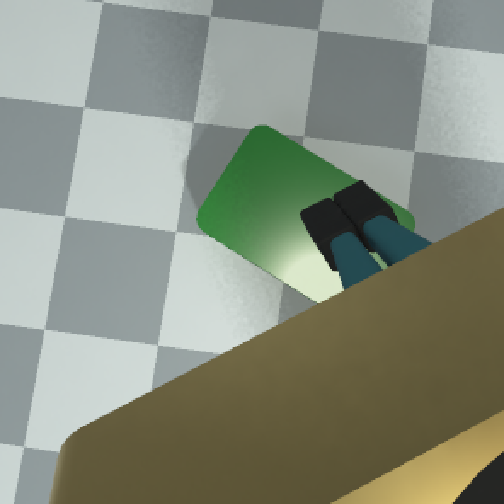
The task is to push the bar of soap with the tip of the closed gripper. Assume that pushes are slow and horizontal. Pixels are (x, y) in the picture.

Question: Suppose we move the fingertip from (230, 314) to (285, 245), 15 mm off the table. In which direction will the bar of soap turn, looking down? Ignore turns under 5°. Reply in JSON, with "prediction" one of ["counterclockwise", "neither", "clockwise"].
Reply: {"prediction": "neither"}
